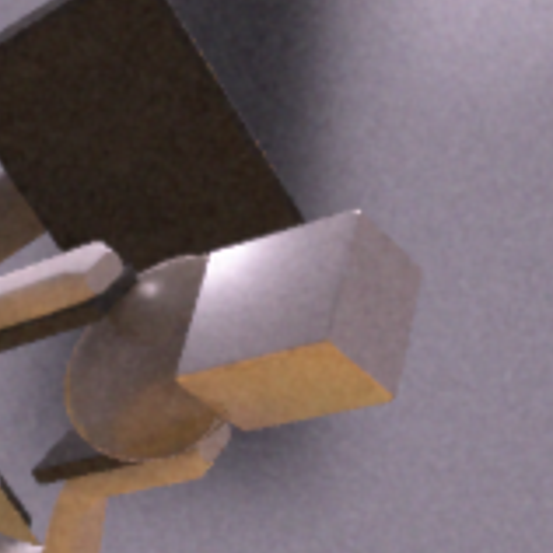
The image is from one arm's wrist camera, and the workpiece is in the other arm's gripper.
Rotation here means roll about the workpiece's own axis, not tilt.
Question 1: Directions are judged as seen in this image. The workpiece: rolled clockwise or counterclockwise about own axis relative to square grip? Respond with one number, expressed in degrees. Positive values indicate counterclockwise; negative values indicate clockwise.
24
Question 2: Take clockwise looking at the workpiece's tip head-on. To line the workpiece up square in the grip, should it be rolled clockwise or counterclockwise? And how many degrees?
clockwise, 24°
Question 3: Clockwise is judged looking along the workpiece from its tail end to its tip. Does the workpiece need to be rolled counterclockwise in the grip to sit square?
yes
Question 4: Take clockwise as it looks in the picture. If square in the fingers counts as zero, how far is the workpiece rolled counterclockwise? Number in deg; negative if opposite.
24
